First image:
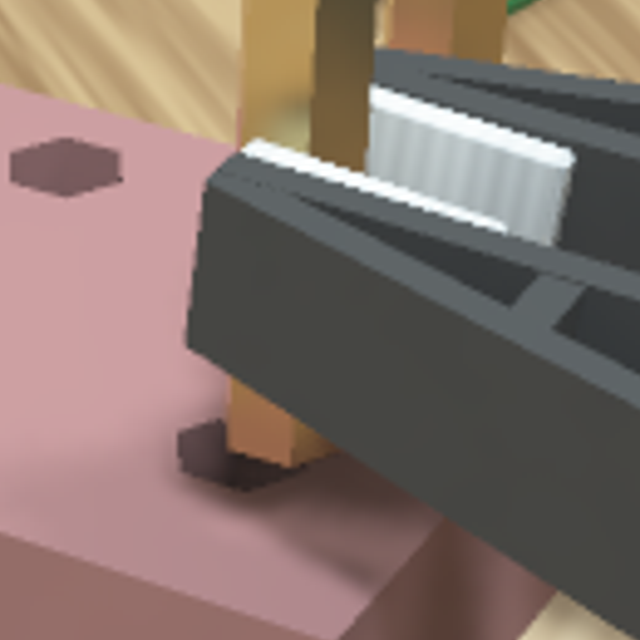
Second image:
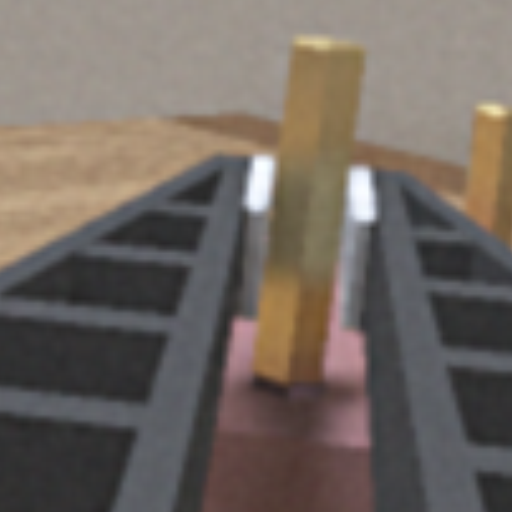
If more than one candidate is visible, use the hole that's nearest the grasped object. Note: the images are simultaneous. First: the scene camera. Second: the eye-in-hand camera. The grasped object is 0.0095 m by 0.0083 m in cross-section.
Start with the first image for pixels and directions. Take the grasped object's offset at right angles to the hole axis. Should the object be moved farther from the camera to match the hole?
Yes
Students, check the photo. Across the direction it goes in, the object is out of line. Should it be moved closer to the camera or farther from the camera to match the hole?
Farther
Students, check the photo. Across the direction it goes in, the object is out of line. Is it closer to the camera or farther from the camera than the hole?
Closer
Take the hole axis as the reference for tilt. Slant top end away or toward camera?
toward
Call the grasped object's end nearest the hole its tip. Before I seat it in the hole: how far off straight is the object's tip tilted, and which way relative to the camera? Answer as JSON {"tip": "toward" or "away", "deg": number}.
{"tip": "toward", "deg": 2.1}
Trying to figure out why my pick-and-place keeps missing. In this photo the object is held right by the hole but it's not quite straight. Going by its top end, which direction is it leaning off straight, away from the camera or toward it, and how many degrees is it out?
Away from the camera, 2.1°
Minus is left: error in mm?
3.0 mm
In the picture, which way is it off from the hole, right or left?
right
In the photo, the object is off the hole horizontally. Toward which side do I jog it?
The left side
